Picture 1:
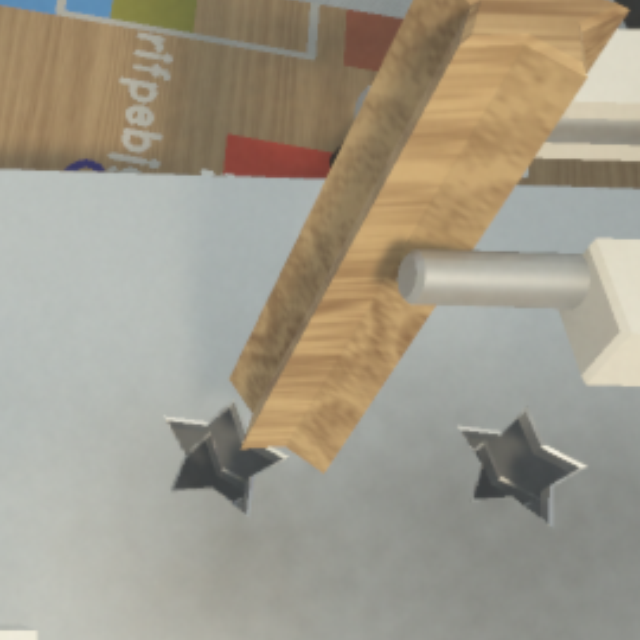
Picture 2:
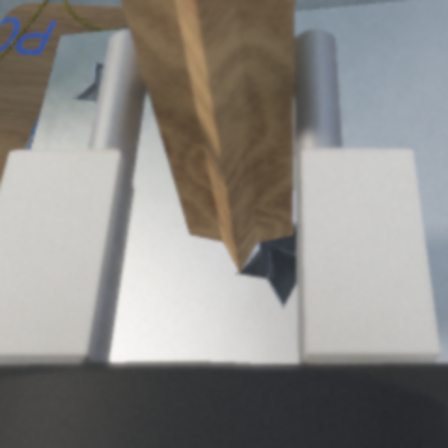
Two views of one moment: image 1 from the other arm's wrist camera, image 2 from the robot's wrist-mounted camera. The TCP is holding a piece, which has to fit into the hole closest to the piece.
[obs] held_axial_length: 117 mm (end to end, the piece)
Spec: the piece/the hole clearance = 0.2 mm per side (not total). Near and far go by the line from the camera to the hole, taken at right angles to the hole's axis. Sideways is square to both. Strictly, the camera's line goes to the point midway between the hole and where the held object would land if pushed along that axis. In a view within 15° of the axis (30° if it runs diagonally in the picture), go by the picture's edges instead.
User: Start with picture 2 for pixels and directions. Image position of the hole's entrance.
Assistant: [283, 255]
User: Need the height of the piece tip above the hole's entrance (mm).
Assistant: 38 mm
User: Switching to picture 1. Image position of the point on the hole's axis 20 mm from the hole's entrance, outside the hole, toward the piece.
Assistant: [245, 424]
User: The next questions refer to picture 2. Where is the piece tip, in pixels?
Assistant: [241, 220]
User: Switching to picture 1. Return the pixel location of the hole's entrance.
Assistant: [221, 455]
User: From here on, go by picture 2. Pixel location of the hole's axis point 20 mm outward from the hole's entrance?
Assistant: [272, 231]
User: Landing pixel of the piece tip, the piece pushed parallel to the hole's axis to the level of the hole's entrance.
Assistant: [266, 267]
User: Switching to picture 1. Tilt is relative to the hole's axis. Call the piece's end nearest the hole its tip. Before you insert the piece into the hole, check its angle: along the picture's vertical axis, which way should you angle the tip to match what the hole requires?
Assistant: Up
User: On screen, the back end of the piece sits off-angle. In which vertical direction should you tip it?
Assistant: Down
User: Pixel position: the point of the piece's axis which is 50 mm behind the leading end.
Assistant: [369, 278]
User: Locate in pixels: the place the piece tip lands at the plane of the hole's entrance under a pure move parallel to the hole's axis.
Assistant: [239, 476]
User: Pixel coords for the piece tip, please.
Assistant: [289, 417]
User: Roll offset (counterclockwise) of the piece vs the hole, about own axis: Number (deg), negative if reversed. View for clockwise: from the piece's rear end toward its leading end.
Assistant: 0
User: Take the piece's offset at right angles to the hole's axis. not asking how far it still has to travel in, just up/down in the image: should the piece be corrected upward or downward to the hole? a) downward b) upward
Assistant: b
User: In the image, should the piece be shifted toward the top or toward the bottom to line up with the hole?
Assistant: Toward the top
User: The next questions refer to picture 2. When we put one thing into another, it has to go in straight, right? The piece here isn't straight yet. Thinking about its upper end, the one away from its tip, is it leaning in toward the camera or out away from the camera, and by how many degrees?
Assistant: In toward the camera, 4 degrees.
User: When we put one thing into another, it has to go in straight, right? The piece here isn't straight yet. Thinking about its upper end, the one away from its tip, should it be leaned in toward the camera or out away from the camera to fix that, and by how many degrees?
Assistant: Out away from the camera, 4 degrees.
